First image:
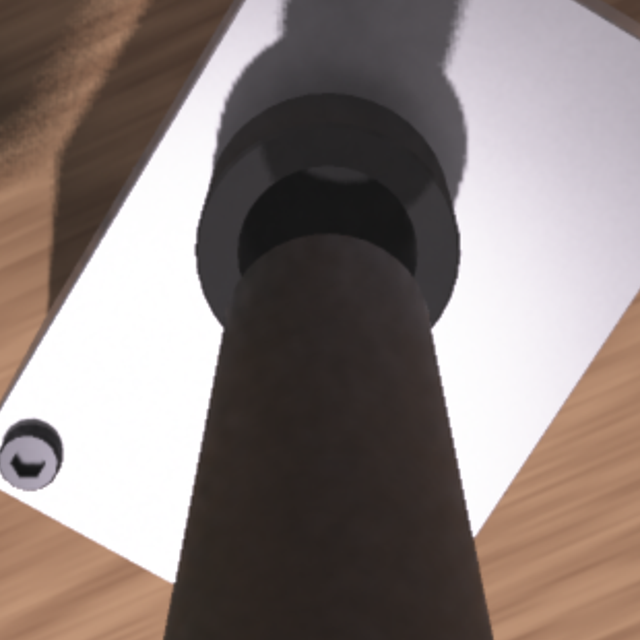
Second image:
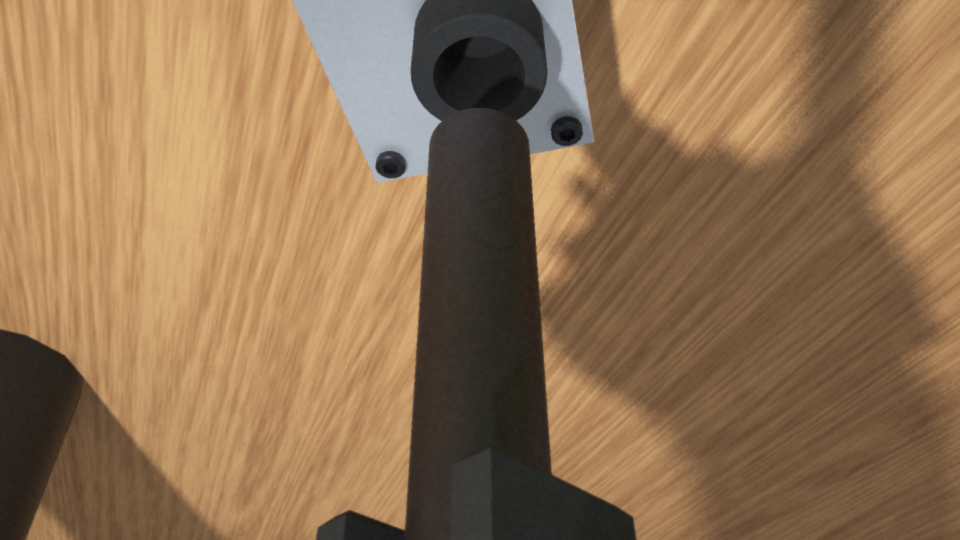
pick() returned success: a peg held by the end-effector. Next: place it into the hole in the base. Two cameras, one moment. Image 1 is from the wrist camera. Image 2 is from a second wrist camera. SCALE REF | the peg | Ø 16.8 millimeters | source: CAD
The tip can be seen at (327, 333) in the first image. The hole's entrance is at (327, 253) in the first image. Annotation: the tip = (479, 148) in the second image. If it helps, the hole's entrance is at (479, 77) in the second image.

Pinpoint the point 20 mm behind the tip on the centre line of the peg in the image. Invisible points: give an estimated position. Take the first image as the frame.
(327, 444)

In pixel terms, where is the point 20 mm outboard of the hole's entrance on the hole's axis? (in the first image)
(327, 331)

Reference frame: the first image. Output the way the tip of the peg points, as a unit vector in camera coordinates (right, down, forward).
[0.00, -0.17, 0.99]

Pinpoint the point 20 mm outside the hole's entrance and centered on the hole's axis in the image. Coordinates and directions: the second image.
(479, 148)

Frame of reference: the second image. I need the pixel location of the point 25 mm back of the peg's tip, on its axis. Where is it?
(479, 260)

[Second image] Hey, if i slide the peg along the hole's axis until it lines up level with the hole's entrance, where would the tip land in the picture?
(478, 77)

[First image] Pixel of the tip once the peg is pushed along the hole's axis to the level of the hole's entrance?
(327, 254)

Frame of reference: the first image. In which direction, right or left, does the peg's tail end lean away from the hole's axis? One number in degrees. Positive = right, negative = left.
0

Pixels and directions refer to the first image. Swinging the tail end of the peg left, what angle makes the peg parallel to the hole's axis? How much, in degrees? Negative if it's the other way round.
0

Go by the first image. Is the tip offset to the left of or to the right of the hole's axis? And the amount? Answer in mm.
0 mm

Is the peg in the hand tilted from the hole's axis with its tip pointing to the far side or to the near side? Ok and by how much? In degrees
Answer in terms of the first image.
0°
